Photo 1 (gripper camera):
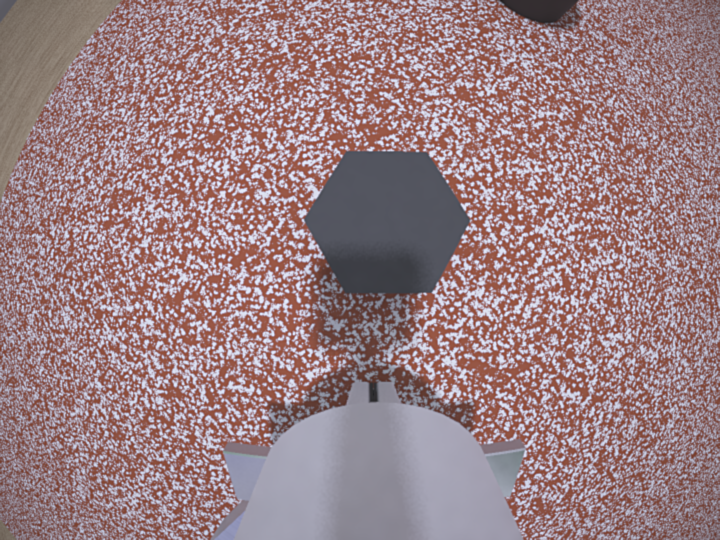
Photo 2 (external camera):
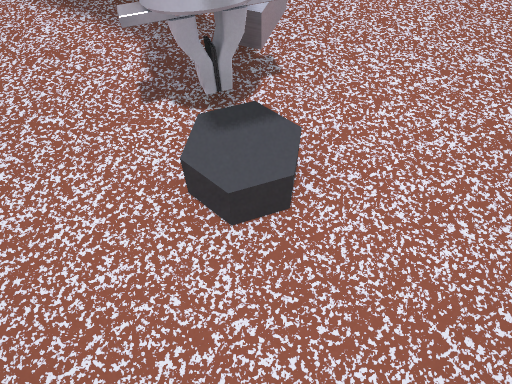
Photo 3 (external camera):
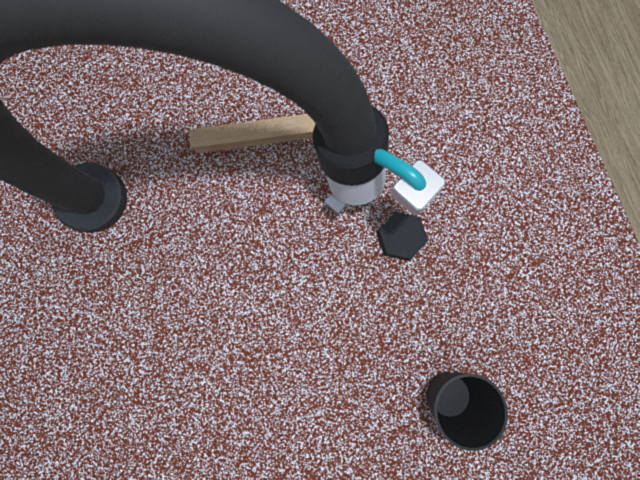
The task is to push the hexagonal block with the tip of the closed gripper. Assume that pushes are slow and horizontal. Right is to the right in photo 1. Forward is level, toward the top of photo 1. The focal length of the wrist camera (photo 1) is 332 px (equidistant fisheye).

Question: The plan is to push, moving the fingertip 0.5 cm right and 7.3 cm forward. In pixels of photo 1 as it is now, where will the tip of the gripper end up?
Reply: [385, 235]

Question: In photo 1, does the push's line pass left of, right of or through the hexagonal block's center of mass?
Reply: Through it

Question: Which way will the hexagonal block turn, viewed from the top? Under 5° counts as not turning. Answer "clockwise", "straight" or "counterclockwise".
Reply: straight

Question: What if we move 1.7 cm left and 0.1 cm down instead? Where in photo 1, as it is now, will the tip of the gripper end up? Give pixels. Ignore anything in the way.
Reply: [334, 401]
